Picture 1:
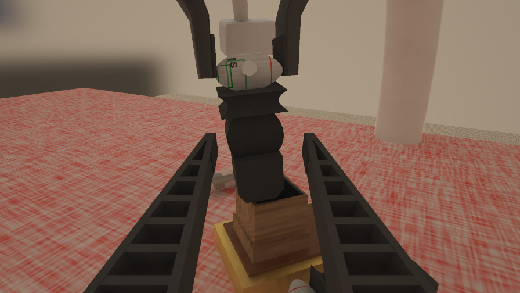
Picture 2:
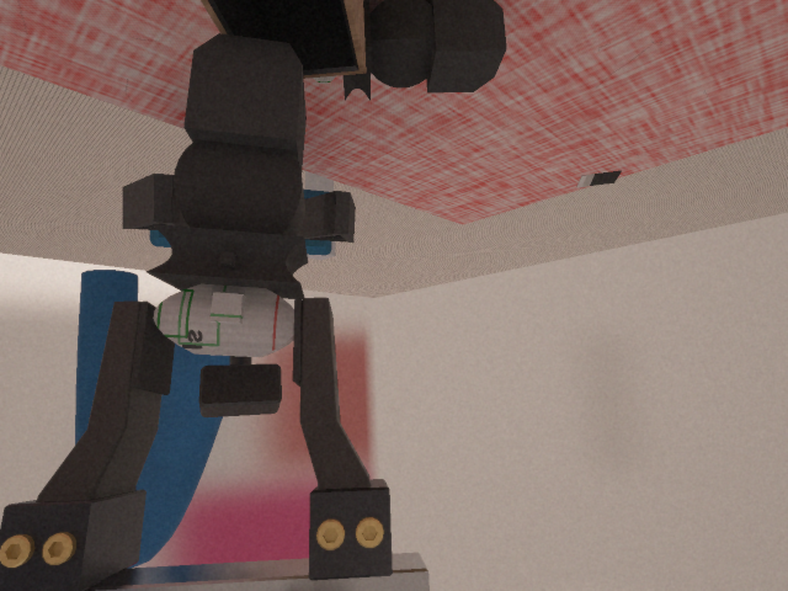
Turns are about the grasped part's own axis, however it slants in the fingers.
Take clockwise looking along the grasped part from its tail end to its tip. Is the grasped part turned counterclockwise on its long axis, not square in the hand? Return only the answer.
No

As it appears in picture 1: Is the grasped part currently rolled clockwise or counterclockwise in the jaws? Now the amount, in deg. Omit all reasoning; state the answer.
Clockwise, 5 deg
